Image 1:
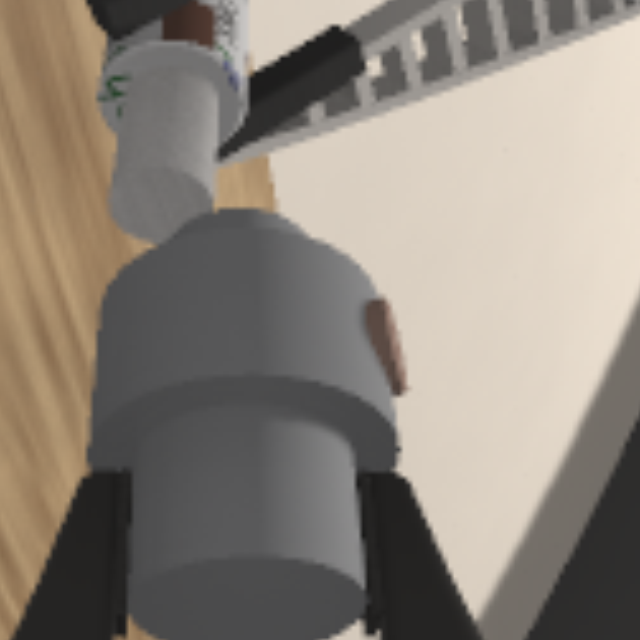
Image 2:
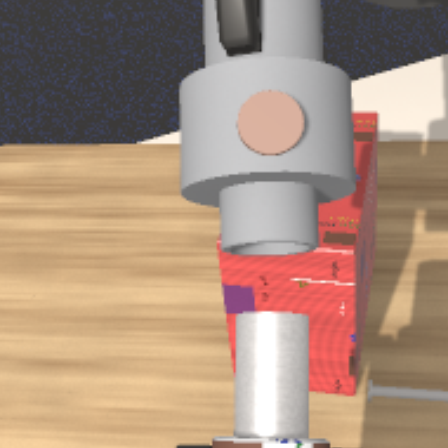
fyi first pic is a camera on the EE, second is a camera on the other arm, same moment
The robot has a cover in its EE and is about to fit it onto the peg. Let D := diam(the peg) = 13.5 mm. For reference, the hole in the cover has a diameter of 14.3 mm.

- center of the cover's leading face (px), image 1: [238, 257]
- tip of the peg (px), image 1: [160, 206]
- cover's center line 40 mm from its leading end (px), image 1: [245, 544]
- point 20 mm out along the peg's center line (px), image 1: [148, 320]
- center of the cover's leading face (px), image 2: [270, 249]
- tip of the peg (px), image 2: [272, 316]
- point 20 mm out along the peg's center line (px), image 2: [273, 211]
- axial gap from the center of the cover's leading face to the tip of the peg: 10.8 mm
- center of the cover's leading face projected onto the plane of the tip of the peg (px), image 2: [269, 309]
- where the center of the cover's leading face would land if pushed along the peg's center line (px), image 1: [239, 197]
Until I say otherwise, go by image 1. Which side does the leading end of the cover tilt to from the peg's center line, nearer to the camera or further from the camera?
nearer
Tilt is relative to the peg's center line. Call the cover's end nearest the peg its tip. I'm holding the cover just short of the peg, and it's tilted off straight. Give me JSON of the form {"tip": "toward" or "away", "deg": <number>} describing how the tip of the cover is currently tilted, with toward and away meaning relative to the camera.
{"tip": "toward", "deg": 2}
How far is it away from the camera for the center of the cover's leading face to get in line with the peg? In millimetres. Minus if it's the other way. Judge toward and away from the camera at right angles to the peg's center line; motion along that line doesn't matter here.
2.4
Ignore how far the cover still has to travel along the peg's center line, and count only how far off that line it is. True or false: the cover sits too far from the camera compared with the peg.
False
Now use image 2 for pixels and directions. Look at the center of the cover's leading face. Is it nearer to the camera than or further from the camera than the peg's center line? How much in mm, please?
nearer, 10.1 mm
